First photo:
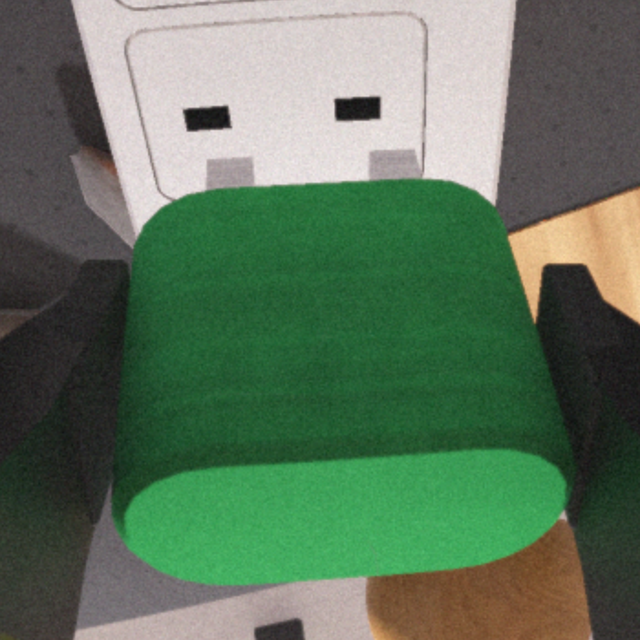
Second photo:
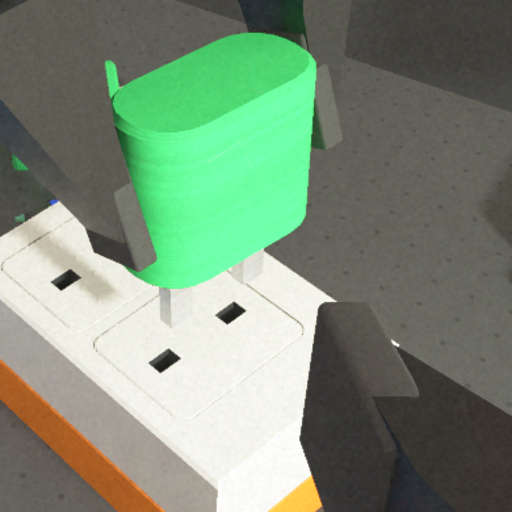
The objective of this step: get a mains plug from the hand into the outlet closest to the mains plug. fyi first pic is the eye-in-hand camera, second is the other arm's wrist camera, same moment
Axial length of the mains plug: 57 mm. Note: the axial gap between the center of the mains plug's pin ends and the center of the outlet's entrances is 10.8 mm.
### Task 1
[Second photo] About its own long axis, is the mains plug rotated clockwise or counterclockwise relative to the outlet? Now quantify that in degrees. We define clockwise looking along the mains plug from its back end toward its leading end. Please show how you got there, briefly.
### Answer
Across its leading end, its midline runs from (166, 325) to (256, 271)
Matched to the outlet, that would run from (168, 327) to (254, 269)
So it's rolled about 3° clockwise
Answer: 3° clockwise
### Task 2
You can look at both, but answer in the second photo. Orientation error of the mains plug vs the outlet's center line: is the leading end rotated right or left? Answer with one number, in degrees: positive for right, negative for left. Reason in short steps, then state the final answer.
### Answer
Leading end at (212, 297)
50 mm back along its center line: (212, 110)
If it were straight, that would be at (220, 125)
The difference has a component of 8.6 px left
At about 5.06 px/mm, that's 8.6 / 5.06 = 1.7 mm
Its back end leans asin(1.7 / 50) = 2° that way, so its leading end points right
Answer: 2
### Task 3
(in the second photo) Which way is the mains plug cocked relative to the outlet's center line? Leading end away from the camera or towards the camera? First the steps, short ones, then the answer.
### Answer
Leading end at (212, 297)
50 mm back along its center line: (212, 110)
If it were straight, that would be at (220, 125)
The difference has a component of 15.4 px away from the camera
At about 3.15 px/mm, that's 15.4 / 3.15 = 4.9 mm
Its back end leans asin(4.9 / 50) = 6° that way, so its leading end points towards the camera
Answer: Towards
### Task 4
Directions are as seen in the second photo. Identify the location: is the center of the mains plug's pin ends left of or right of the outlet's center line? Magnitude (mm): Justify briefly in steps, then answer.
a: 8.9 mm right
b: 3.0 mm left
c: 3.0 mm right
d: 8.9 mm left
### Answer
Leading end at (212, 297), outlet at (198, 336)
Gap along the axis ≈ 10.8 mm
Pushed straight in, it lands at (211, 328)
Its miss has a component of 12.4 px right
Scale that way ≈ 4.19 px/mm
Offset = 12.4 / 4.19 = 3.0 mm
Answer: c
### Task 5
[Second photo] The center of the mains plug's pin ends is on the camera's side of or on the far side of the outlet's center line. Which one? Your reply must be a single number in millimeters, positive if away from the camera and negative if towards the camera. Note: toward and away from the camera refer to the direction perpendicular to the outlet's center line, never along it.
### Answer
2.7
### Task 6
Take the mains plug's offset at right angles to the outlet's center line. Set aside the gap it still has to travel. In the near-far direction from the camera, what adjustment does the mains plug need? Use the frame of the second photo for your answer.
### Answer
Move it nearer the camera.
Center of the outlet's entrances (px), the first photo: (282, 113)
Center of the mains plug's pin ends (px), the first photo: (311, 162)
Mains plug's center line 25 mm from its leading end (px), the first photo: (323, 290)
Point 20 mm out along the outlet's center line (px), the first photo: (281, 211)
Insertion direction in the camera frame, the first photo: [-0.05, -0.78, 0.62]
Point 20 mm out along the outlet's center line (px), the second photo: (200, 278)
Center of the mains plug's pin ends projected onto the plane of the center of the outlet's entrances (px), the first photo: (310, 113)
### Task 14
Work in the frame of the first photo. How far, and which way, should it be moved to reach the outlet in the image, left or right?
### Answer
4.0 mm left
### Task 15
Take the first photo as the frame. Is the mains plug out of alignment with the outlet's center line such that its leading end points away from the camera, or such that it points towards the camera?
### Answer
Away
